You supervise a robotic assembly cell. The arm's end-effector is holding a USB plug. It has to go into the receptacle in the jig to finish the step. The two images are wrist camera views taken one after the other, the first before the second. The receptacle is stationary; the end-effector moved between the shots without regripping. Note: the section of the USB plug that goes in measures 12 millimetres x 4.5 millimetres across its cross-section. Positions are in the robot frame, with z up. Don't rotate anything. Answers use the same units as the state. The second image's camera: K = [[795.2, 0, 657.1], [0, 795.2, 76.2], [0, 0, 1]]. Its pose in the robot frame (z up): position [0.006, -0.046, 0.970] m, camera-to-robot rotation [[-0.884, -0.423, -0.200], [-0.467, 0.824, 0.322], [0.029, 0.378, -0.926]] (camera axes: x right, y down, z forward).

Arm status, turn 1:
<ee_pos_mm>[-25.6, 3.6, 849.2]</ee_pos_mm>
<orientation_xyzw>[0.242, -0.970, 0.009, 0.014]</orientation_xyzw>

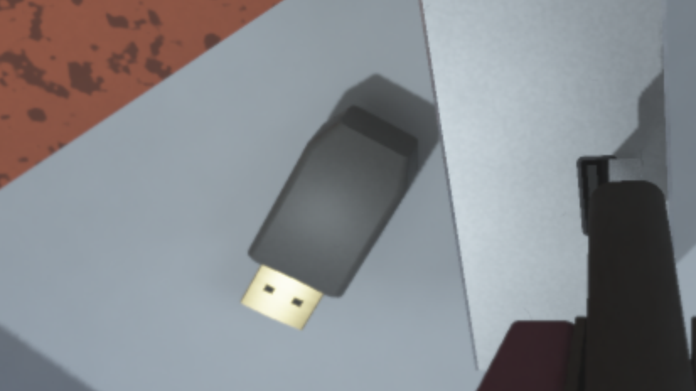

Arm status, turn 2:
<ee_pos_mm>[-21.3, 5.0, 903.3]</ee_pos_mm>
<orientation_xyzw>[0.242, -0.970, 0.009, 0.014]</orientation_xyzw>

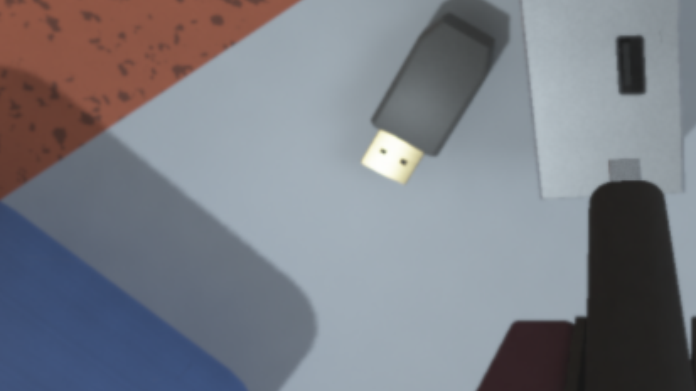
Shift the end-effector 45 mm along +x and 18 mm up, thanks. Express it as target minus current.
[45.0, 0.0, 18.0]
